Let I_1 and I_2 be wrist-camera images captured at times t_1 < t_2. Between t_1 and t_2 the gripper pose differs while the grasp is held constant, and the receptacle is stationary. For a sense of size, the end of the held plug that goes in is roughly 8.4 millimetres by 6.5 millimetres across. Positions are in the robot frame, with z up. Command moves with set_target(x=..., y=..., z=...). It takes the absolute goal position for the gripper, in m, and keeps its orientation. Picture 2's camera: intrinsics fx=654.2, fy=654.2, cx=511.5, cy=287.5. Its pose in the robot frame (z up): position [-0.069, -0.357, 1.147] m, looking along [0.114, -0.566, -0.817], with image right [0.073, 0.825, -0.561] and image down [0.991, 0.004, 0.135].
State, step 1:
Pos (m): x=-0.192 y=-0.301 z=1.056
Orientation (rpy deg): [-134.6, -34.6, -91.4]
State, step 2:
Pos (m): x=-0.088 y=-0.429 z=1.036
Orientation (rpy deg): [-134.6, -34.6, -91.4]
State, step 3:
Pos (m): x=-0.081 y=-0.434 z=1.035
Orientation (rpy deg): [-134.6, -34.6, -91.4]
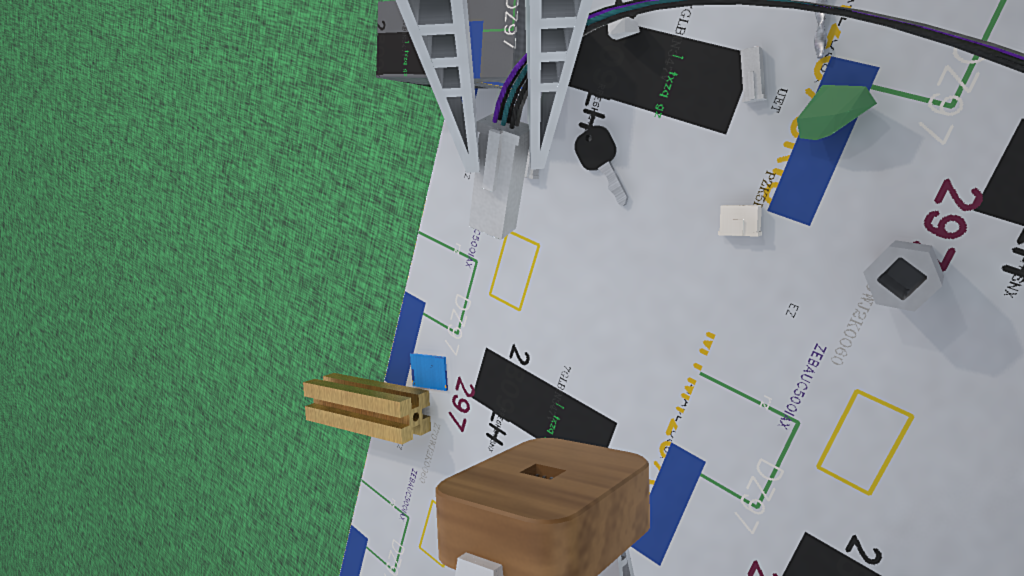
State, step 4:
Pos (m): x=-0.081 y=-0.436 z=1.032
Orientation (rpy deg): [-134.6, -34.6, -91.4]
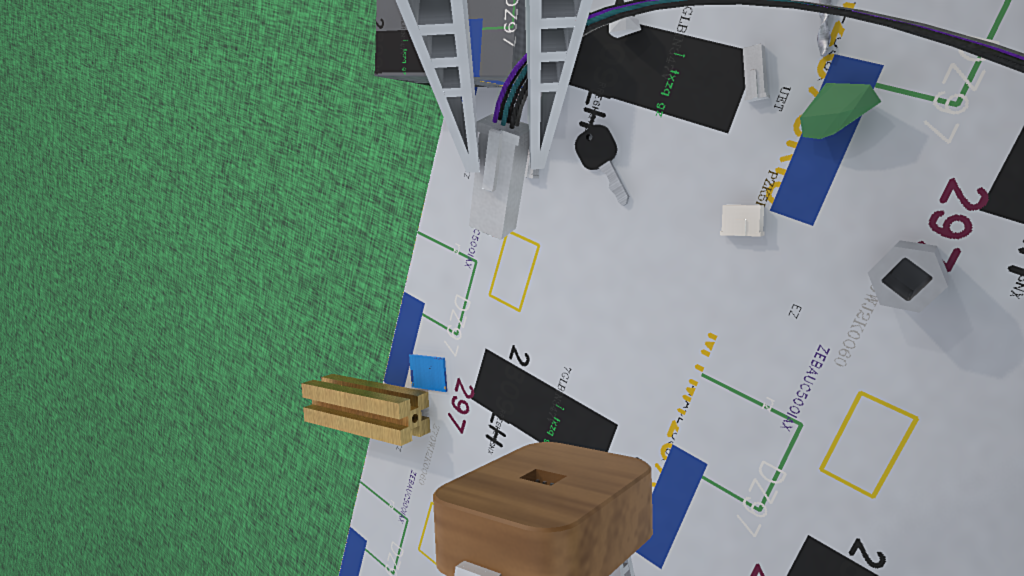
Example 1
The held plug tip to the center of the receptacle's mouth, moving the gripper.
set_target(x=-0.024, y=-0.428, z=1.030)
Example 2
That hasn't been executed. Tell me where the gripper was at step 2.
x=-0.088 y=-0.429 z=1.036
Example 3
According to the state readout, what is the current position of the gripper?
x=-0.081 y=-0.436 z=1.032
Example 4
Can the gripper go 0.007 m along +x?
set_target(x=-0.074, y=-0.436, z=1.032)
